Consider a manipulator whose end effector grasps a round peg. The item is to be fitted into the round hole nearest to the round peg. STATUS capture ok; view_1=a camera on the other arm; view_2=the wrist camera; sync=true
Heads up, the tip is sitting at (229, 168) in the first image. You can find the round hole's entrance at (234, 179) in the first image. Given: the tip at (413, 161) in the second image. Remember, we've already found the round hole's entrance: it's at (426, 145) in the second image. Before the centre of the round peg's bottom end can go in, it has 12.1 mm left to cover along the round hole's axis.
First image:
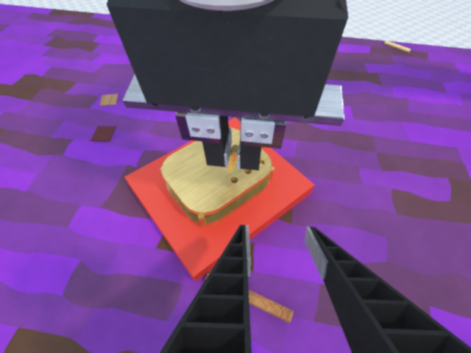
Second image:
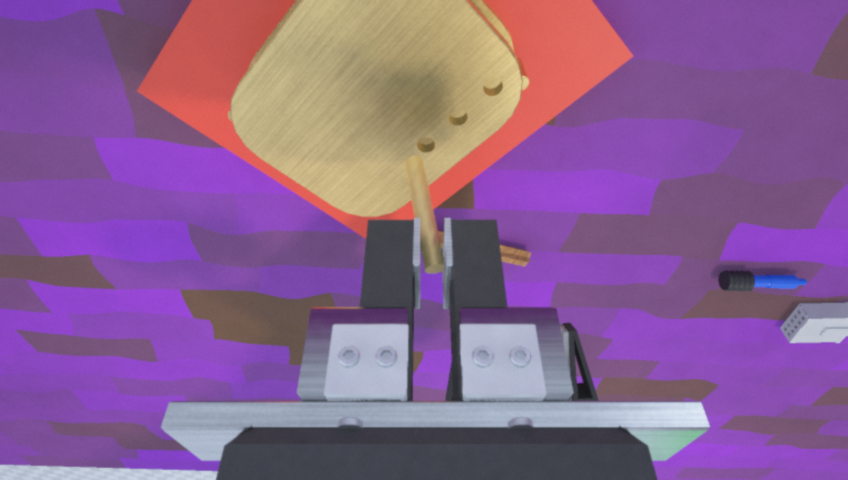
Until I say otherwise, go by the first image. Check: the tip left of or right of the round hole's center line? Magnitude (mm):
3.7 mm left
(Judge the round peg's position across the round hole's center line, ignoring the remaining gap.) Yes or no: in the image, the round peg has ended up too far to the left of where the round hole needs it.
Yes
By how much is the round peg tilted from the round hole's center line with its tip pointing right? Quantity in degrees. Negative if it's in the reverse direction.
-7
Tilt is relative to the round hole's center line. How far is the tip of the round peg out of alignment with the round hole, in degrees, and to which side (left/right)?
7 degrees, left
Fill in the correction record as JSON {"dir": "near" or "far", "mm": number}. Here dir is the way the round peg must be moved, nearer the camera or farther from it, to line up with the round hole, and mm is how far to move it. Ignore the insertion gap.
{"dir": "near", "mm": 2.4}
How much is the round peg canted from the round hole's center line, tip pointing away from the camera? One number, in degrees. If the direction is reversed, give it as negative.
18
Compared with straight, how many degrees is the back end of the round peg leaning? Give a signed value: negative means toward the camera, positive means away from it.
-18°
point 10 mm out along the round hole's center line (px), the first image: (234, 172)
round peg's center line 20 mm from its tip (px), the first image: (232, 159)
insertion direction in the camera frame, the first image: [0.00, 0.59, 0.80]
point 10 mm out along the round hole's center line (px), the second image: (426, 162)
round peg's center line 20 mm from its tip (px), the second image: (424, 213)
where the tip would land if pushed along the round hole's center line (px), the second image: (414, 140)
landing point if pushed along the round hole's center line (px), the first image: (229, 177)
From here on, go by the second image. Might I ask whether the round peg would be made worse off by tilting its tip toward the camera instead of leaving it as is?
Yes
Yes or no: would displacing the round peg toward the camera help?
No
